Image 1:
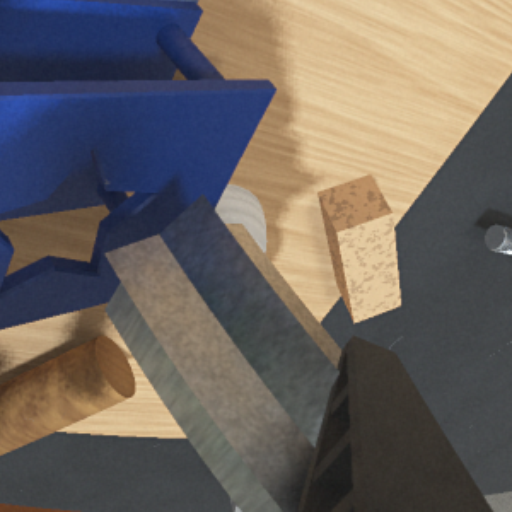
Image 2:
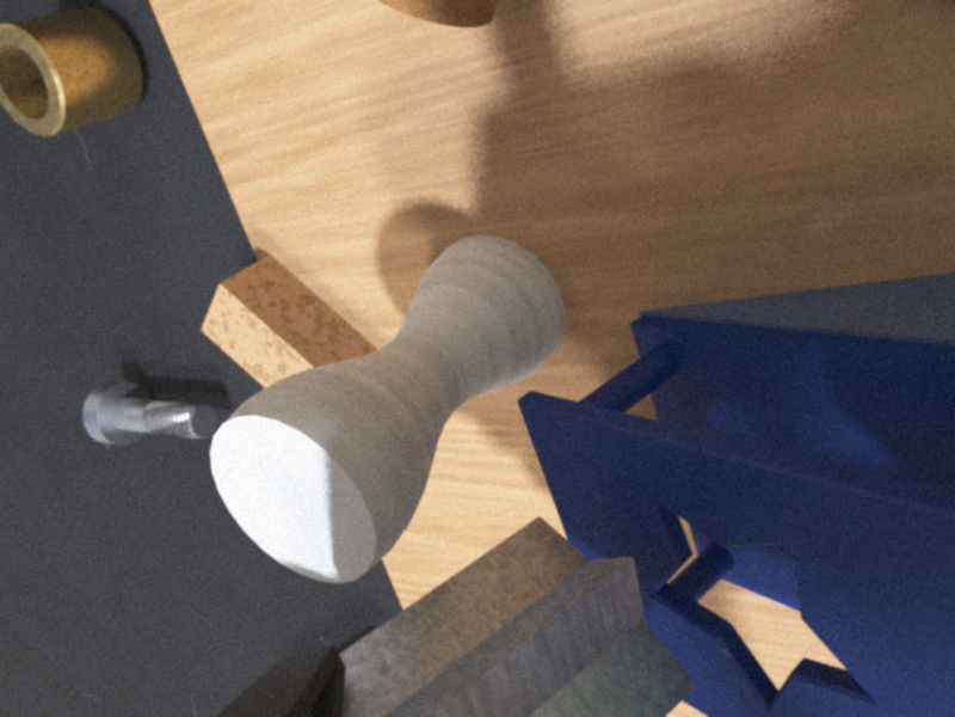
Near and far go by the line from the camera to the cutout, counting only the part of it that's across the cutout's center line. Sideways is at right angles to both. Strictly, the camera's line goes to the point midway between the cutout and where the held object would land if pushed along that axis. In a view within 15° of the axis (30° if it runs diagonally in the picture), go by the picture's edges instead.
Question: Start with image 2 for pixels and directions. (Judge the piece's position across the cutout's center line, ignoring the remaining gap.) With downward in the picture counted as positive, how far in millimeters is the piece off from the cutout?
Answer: -10 mm

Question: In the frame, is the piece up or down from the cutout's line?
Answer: It's up from the line in the frame.

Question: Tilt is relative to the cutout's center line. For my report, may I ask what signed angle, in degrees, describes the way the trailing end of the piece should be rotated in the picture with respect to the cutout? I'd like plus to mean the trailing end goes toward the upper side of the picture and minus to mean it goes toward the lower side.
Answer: -2°

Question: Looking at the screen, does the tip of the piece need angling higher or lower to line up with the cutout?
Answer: Higher

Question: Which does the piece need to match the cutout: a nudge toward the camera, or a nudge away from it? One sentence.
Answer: It needs a nudge toward the camera.

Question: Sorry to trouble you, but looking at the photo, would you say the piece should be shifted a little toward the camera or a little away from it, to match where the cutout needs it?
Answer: toward

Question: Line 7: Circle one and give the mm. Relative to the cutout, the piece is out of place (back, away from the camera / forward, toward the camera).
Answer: Back, away from the camera, 9 mm

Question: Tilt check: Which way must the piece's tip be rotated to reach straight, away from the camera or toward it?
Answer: The tip must be rotated 3° toward the camera.

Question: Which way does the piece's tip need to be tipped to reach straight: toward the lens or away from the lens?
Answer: Toward the lens, by 3°.

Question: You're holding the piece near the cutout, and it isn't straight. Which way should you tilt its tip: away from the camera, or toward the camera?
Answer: toward
